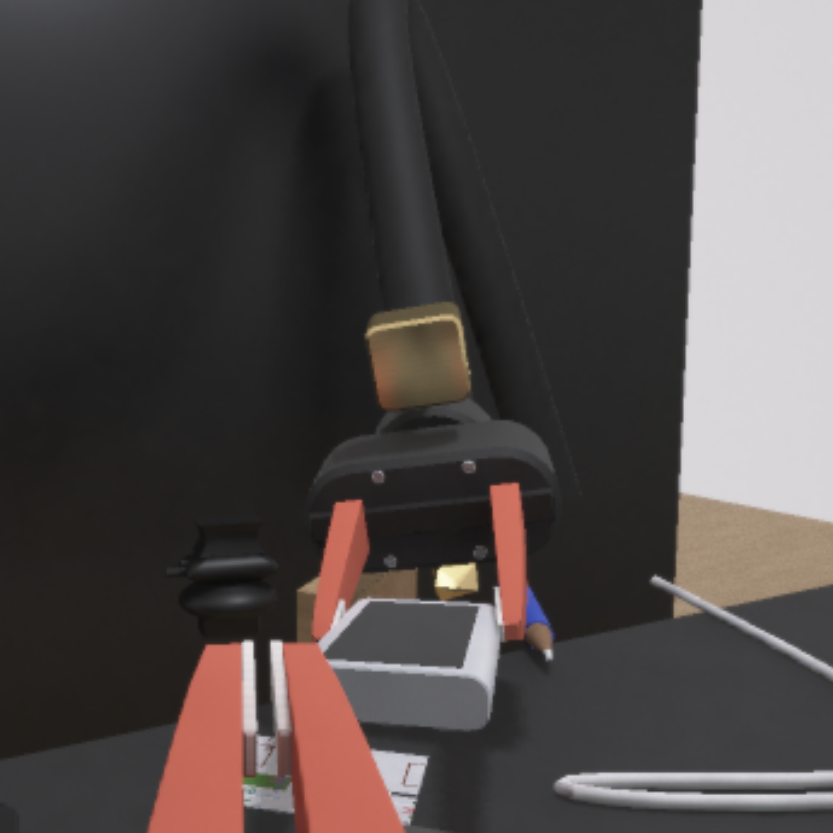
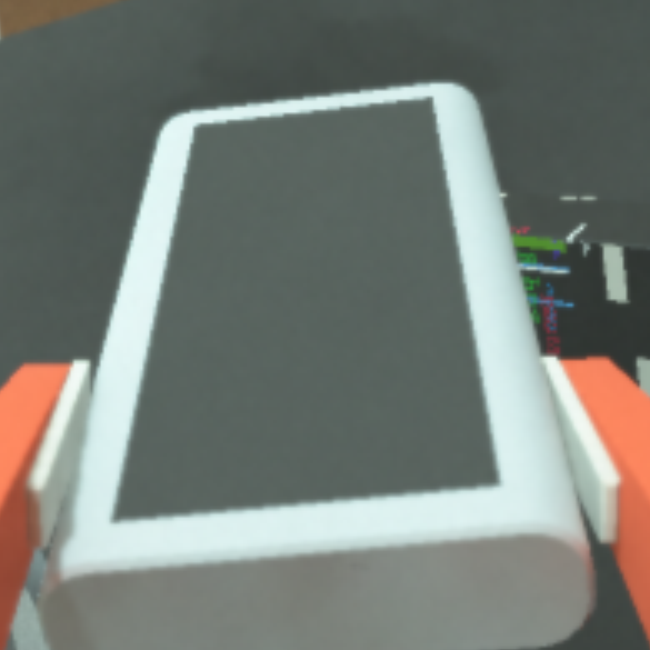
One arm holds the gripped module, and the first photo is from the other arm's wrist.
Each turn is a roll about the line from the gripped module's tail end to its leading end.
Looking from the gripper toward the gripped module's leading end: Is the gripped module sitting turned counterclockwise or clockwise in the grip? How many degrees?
Counterclockwise, 7 degrees

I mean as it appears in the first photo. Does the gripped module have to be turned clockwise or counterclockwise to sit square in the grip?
Counterclockwise

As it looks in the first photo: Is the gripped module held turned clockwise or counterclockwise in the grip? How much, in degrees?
Clockwise, 7 degrees
